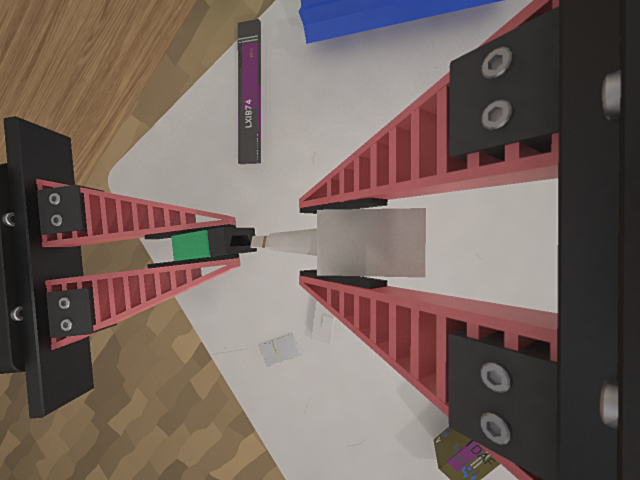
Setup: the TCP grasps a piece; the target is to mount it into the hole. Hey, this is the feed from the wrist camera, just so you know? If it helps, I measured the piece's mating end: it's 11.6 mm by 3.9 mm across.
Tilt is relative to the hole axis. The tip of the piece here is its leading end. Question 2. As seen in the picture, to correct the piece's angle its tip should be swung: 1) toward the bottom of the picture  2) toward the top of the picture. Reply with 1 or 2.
1

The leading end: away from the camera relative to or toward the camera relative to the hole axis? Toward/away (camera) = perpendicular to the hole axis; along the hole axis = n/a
Toward

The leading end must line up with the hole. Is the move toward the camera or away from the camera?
Away

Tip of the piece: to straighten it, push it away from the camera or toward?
Away

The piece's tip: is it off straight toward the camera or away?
Toward, by 14°.
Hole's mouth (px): (241, 240)
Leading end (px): (256, 241)
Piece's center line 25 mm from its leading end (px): (328, 241)
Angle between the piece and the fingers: 44°

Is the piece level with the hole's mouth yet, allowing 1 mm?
No
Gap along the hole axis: 7.7 mm
